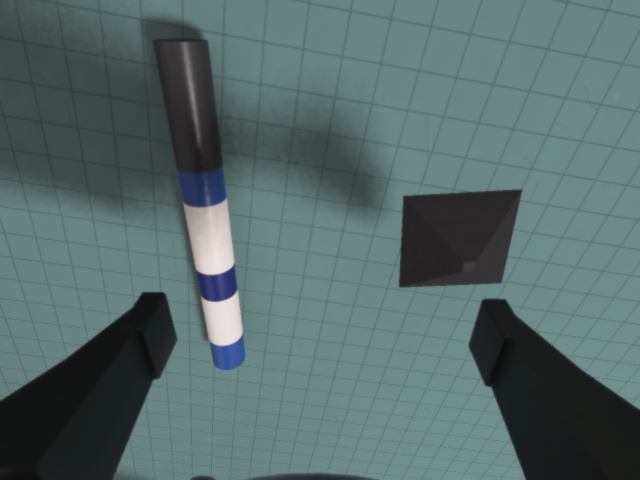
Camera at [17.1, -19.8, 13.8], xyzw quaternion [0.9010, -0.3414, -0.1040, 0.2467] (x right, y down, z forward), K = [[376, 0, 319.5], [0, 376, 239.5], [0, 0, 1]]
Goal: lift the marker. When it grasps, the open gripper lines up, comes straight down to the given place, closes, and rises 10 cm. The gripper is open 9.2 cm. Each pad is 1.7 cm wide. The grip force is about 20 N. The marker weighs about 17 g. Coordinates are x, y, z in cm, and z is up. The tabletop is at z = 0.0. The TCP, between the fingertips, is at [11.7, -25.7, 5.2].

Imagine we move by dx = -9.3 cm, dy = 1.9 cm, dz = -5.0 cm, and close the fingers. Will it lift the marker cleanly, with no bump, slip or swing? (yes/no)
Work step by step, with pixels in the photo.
Open fingertips: [61, 318] and [249, 322]
Their height above the table: 0.3 cm
Way in: clear.
The fingers overlap it by 1.3 cm from their tips.
Width at the pads: 2.2 cm
Once gripped, the pads press on it head-on.
Weight: about 17 g
Center of mass: [210, 235], 5.2 cm horizontally from the middle of where it's gripped
The pads can hold that.
Answer: yes
